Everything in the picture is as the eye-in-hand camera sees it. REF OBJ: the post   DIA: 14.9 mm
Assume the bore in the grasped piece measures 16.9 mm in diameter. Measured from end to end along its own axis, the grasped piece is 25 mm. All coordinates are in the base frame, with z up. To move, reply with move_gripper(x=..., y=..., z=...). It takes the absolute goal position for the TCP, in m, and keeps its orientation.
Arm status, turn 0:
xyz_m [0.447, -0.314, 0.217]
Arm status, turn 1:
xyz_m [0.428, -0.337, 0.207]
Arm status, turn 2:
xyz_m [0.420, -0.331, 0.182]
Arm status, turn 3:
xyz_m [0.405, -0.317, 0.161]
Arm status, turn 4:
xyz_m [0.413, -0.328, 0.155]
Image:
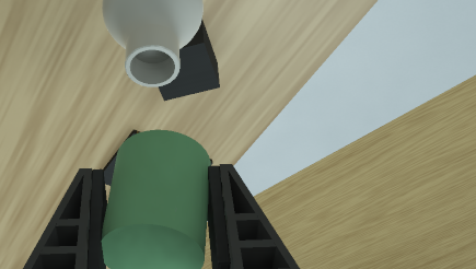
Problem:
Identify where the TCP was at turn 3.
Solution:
[0.405, -0.317, 0.161]
